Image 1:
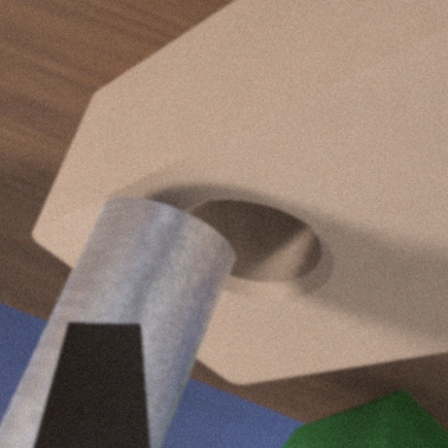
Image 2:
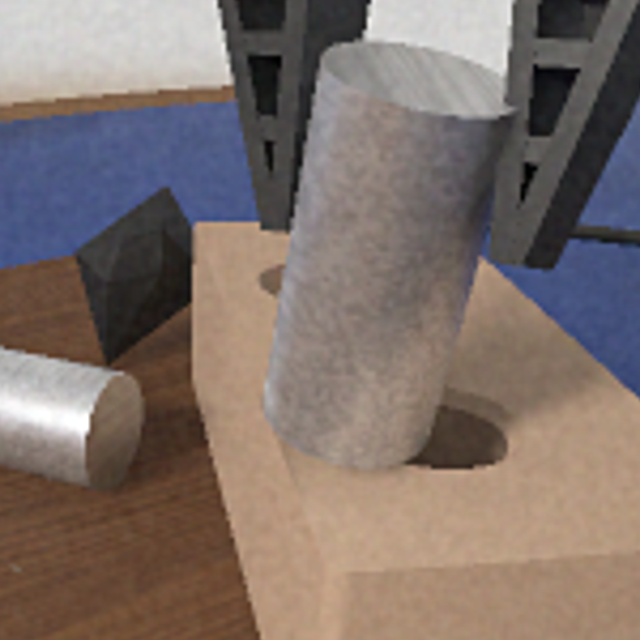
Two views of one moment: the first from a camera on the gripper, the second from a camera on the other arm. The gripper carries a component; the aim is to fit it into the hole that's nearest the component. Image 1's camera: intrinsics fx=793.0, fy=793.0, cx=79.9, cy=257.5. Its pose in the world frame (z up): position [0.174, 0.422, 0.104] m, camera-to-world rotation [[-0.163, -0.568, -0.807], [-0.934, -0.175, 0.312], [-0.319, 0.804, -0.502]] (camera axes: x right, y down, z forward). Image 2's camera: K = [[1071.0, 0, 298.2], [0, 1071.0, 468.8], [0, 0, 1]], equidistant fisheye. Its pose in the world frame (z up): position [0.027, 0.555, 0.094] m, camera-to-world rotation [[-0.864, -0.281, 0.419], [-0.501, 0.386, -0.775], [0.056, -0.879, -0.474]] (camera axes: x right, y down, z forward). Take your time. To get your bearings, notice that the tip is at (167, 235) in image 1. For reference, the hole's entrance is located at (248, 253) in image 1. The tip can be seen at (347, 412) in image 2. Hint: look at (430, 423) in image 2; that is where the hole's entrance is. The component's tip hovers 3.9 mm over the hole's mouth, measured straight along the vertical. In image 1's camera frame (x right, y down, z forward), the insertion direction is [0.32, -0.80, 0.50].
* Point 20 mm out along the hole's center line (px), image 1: (217, 366)
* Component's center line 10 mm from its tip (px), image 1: (141, 294)
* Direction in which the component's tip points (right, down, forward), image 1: [0.40, -0.87, 0.30]
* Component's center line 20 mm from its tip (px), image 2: (379, 272)
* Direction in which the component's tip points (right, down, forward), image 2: [-0.15, 0.75, 0.64]
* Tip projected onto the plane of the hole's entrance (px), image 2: (345, 440)
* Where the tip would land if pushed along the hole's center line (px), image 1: (173, 214)
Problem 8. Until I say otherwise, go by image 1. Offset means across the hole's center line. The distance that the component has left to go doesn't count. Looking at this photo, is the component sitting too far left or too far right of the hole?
It's sitting too far left.
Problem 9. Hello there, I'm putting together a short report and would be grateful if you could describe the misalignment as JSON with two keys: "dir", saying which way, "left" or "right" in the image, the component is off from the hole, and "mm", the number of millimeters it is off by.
{"dir": "left", "mm": 12}
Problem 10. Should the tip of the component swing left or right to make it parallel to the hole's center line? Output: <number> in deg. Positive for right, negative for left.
-5
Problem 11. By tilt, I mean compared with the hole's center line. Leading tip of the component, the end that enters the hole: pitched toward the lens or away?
Toward the lens
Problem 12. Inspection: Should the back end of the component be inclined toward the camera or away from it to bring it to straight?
The back end should be inclined 12° toward the camera.
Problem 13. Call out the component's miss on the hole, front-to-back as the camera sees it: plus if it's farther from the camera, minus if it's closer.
-4 mm
